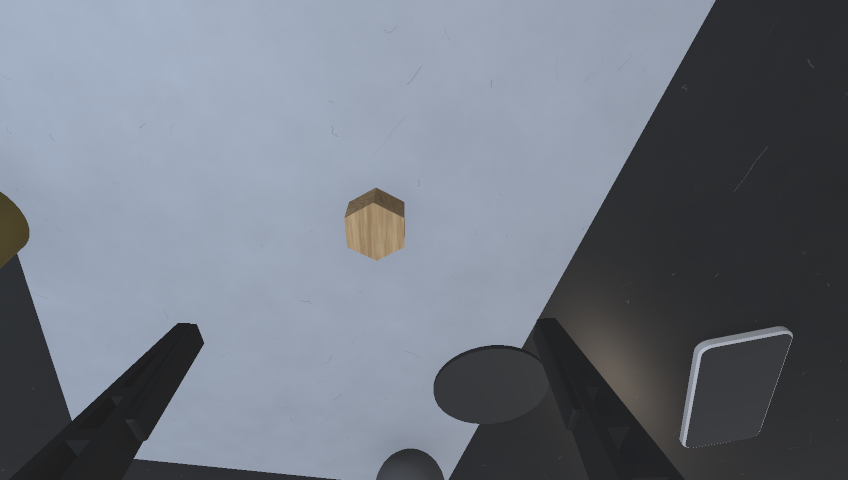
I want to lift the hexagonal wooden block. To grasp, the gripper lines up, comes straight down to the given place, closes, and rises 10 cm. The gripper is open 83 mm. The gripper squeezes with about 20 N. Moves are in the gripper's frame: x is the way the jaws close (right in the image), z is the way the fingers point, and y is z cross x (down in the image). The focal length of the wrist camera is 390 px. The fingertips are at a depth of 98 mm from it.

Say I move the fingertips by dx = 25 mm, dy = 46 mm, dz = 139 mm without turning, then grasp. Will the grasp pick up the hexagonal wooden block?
No.

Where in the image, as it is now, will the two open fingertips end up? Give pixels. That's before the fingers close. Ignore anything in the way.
(366, 222) and (500, 221)

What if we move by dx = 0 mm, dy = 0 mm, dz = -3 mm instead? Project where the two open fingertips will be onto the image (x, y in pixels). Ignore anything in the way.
(195, 342) and (537, 337)
